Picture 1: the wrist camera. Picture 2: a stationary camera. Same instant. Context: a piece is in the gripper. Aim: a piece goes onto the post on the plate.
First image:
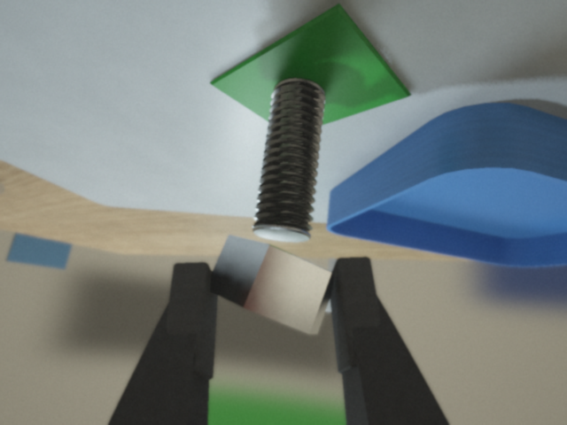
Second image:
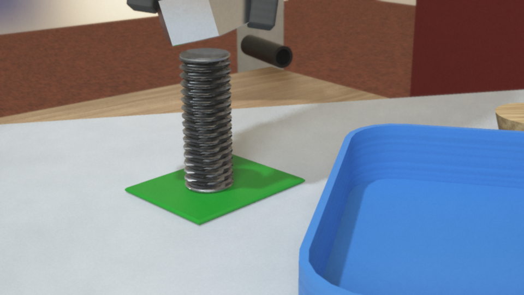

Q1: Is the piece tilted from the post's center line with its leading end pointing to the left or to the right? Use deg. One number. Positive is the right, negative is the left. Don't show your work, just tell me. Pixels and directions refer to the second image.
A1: 15
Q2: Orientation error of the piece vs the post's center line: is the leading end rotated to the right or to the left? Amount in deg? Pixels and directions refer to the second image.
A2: 15 degrees right
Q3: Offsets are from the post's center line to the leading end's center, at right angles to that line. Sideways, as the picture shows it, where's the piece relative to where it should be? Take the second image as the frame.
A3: Too far right
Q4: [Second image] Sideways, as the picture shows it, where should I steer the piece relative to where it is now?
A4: Further left
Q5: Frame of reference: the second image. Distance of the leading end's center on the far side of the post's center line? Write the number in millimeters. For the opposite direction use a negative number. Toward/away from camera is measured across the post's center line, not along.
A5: 4.2
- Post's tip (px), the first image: (281, 235)
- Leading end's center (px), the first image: (284, 258)
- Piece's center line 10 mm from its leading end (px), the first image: (271, 289)
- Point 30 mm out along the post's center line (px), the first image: (269, 333)
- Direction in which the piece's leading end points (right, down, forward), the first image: [0.37, -0.90, 0.24]
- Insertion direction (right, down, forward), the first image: [0.12, -0.96, 0.26]
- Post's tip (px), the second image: (204, 52)
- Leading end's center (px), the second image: (209, 30)
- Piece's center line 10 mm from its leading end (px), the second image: (201, 4)
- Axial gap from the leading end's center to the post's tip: 7.8 mm
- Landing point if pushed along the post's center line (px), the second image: (210, 50)
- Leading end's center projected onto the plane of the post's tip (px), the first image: (287, 233)
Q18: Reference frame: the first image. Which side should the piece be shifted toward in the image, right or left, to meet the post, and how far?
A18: Left, 1.8 mm
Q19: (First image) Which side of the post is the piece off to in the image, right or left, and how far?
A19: Right, 1.8 mm
